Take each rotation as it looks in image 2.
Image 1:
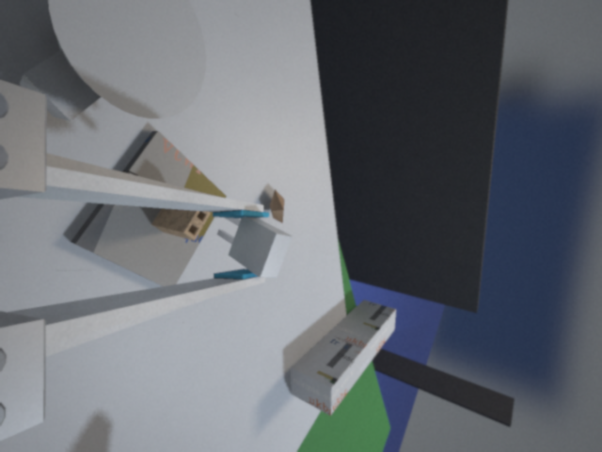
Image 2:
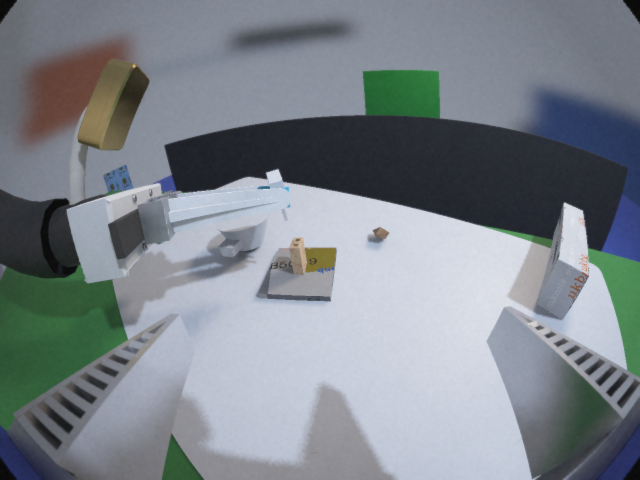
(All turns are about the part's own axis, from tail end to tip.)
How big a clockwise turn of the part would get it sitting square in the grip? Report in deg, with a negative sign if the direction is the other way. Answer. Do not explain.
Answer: -9
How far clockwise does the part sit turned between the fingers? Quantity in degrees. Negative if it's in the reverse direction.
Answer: 9
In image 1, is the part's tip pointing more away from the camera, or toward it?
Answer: Away
